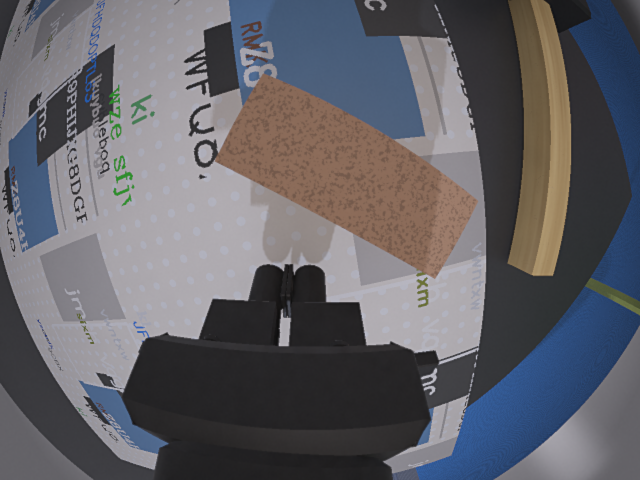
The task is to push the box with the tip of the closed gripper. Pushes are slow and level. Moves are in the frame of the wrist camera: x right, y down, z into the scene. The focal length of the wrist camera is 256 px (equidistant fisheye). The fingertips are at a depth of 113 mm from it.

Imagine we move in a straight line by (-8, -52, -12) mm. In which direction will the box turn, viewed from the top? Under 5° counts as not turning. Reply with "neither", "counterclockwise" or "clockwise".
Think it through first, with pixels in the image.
The push goes from (289, 275) to (268, 154).
In the image, it goes mostly up.
The center of mass is at (347, 178). Projected to the push's height, it's at (342, 178).
The push's line passes left of the center of mass.
Pushing up, left of the center of mass, turns it clockwise.
Answer: clockwise
